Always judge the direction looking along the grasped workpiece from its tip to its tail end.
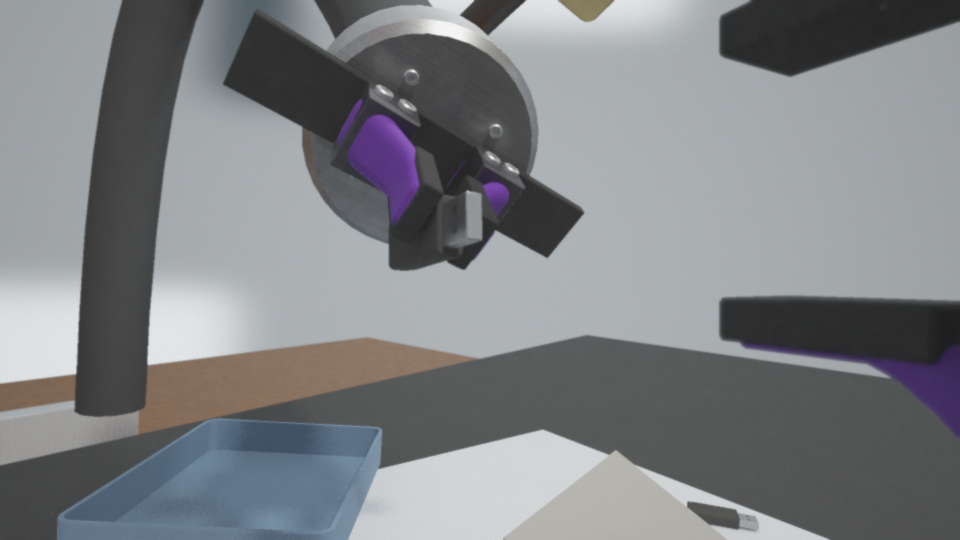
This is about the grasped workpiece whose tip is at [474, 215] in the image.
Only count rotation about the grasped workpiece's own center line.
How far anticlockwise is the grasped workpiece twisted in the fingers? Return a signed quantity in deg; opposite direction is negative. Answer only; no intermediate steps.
20
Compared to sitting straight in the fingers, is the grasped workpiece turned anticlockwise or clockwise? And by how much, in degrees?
20 deg anticlockwise
